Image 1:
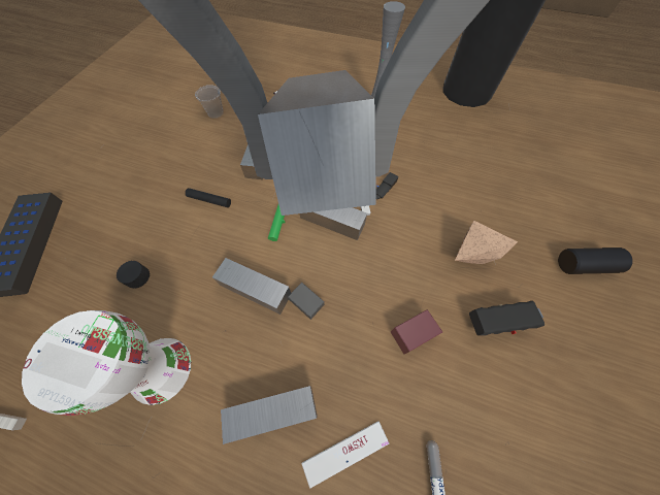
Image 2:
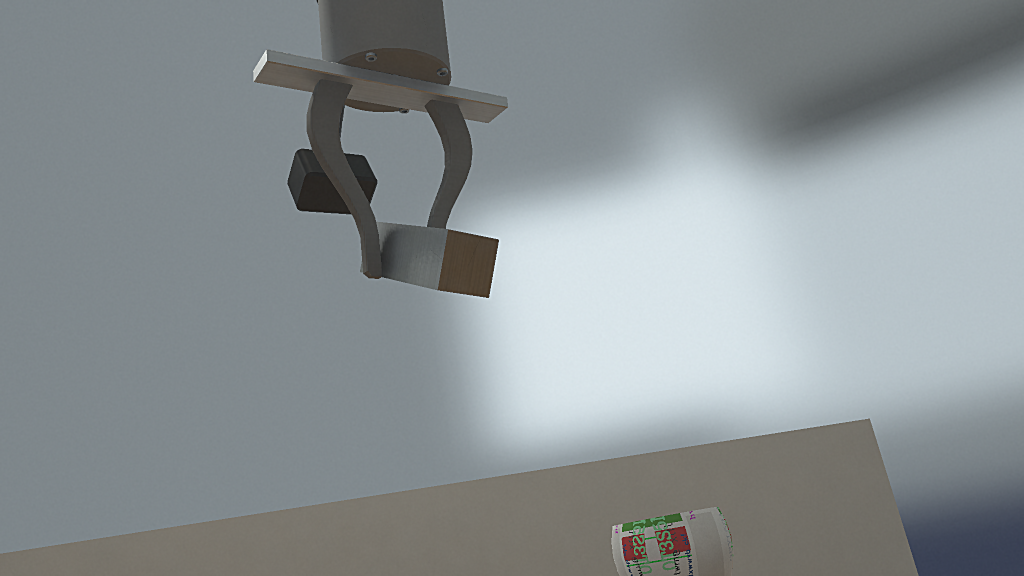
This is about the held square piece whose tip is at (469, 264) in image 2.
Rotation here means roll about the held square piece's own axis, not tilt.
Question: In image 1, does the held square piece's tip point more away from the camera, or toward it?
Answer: Away
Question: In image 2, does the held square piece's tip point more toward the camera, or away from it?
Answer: Toward
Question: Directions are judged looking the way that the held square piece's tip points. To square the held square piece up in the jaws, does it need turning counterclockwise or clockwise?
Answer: Clockwise
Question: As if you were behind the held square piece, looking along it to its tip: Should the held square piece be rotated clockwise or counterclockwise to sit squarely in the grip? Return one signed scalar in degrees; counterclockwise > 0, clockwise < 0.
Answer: -6
